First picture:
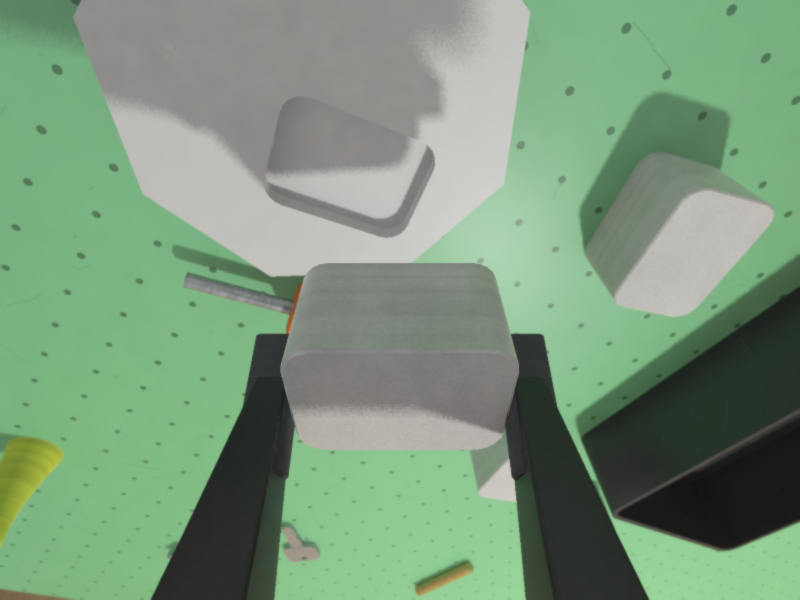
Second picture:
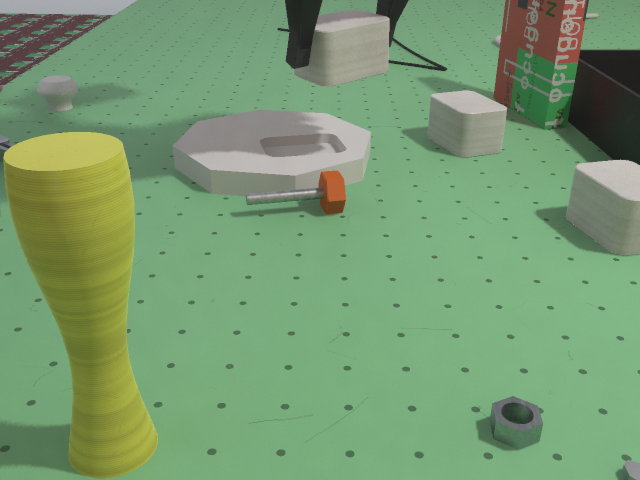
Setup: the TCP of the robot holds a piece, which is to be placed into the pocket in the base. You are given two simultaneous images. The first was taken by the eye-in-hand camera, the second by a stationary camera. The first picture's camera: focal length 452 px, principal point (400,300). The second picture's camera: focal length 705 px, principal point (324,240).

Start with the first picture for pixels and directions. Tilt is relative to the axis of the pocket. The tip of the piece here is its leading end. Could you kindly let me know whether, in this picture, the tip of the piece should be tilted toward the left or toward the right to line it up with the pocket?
The tip should be tilted toward the left.
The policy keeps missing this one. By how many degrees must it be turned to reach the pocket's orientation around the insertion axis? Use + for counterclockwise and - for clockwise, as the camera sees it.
-22.5°
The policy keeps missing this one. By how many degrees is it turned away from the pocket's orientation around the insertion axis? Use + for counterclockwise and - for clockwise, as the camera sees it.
22.5°
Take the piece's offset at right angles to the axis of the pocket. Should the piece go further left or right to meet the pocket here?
left
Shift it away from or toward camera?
Toward
